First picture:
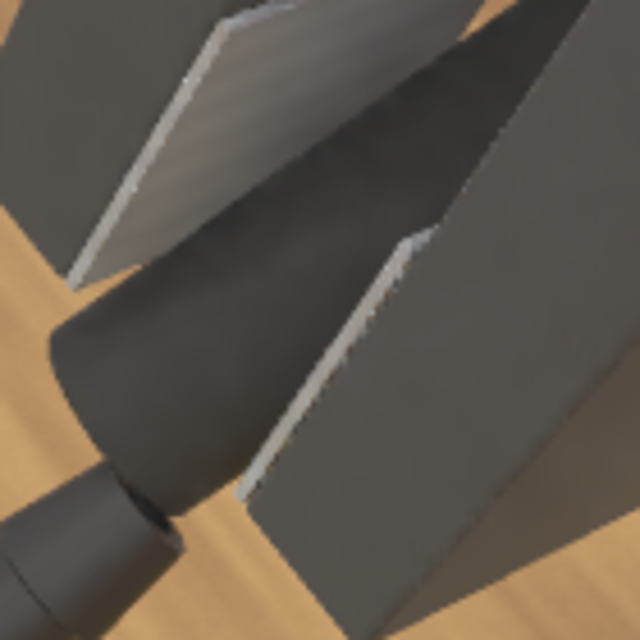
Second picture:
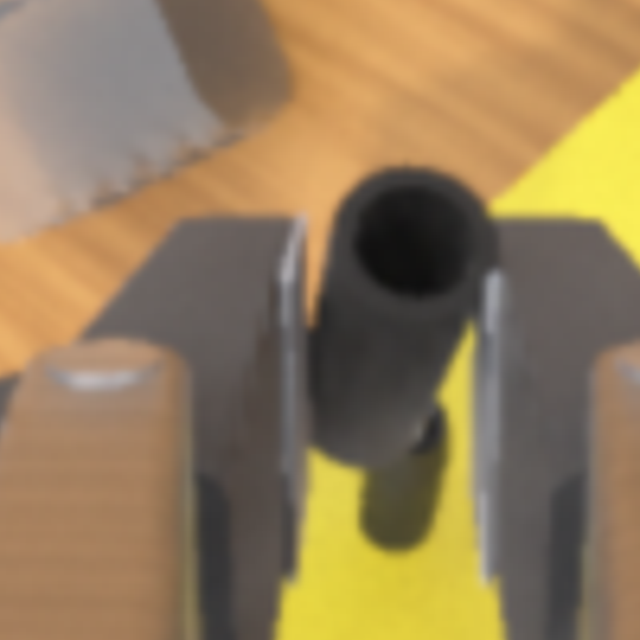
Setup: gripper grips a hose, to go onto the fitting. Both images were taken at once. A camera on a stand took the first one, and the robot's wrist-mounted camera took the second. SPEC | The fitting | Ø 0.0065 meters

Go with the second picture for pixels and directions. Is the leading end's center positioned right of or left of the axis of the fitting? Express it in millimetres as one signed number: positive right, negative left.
-3.8
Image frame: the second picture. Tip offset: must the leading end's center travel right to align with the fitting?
Yes
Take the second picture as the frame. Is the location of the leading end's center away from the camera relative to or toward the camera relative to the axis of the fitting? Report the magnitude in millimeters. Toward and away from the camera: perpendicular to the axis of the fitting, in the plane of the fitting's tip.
Away, 0.3 mm
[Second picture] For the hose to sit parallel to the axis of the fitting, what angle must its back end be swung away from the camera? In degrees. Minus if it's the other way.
1
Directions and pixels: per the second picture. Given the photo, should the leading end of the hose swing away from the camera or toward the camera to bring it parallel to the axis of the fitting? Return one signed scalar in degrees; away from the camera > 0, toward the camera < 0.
-1
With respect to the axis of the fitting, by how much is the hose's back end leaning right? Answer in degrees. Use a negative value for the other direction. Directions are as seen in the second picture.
5
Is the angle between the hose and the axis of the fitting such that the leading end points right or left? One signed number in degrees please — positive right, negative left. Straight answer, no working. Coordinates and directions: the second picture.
-5
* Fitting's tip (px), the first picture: [147, 503]
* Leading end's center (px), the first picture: [111, 427]
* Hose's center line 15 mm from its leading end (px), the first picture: [406, 220]
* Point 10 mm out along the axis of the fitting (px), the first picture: [336, 353]
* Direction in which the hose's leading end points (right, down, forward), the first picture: [-0.80, 0.54, 0.26]
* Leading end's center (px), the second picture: [360, 407]
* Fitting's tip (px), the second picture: [413, 421]
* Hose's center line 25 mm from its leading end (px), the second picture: [408, 260]
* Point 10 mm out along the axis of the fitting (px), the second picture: [422, 366]
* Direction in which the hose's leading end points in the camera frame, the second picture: [-0.13, 0.34, 0.93]
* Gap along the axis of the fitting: 0.5 mm
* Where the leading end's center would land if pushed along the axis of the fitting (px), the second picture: [359, 409]
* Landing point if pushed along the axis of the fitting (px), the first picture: [102, 434]
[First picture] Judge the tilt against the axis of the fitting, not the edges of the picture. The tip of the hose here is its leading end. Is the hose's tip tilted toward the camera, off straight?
No.
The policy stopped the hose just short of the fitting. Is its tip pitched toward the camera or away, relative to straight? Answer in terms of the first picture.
Its tip is pitched away from the camera.
